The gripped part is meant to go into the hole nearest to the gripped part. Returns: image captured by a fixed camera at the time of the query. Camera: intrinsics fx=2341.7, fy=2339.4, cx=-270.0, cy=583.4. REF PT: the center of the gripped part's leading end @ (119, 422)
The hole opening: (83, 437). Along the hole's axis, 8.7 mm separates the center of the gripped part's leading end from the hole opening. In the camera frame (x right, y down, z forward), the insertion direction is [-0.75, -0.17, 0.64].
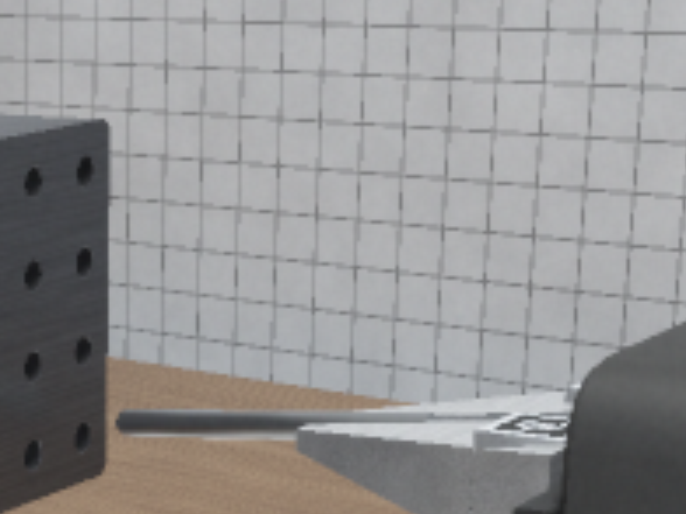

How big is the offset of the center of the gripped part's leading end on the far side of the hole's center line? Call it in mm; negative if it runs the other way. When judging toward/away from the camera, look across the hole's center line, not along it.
-1.0

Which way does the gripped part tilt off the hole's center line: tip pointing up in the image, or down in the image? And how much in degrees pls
down, 6 degrees

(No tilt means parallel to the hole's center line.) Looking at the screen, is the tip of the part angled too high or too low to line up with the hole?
Too low

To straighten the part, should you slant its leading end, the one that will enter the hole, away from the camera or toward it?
toward

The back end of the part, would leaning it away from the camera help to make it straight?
Yes
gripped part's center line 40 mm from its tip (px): (279, 425)
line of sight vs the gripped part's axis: 51 degrees
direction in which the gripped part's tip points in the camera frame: [-0.66, -0.07, 0.75]
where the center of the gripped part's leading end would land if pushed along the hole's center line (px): (84, 417)
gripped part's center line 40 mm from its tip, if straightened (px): (292, 447)
